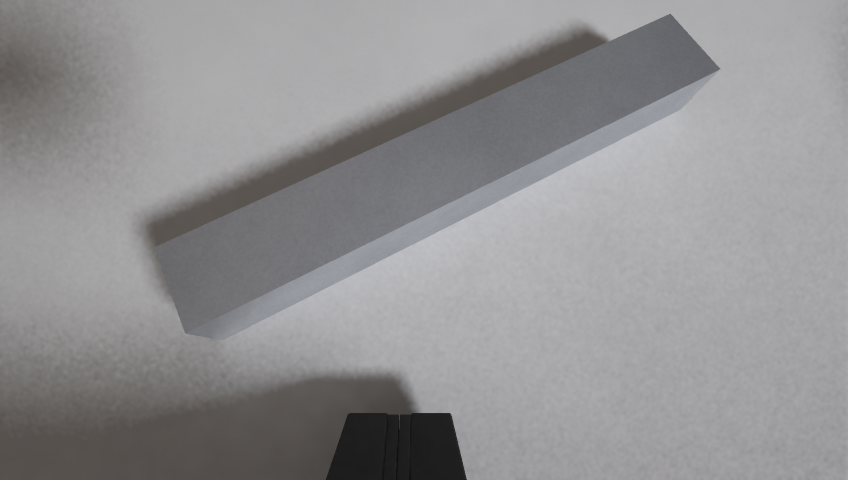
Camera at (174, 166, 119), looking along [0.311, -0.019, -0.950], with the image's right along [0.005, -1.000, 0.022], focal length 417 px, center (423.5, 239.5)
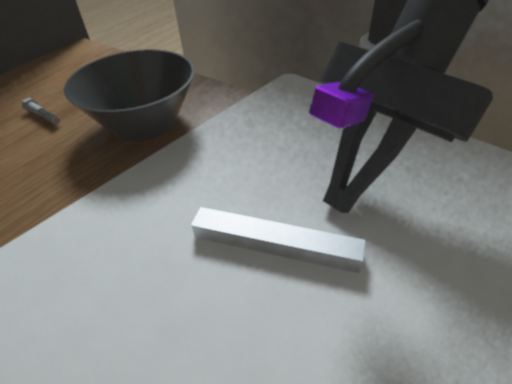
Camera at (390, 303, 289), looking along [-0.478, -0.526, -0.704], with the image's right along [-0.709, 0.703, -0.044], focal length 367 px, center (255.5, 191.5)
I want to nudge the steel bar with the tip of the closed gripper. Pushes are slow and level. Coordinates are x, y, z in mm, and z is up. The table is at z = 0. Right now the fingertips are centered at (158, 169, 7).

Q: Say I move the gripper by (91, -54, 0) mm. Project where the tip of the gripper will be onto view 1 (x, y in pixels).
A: (580, 123)

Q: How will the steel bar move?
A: It slides, and turns counterclockwise by about 10° (seen from above).
